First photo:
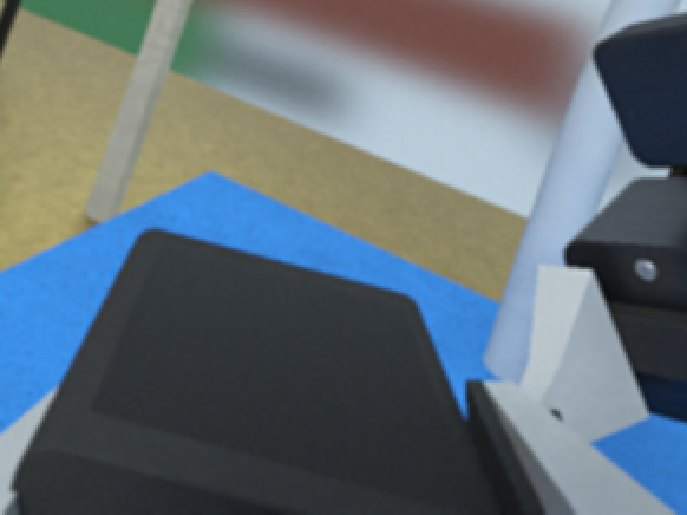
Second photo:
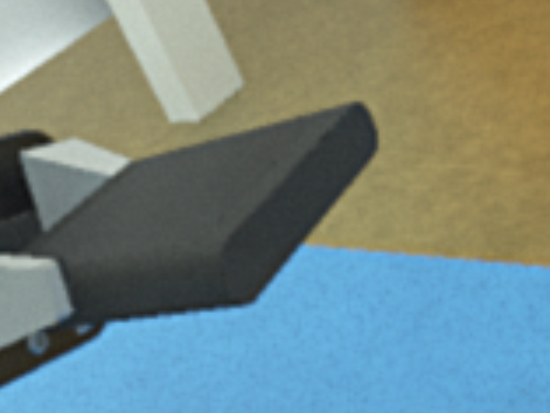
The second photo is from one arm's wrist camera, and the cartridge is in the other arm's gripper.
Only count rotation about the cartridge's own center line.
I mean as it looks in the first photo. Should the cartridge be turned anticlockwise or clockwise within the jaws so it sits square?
Anticlockwise
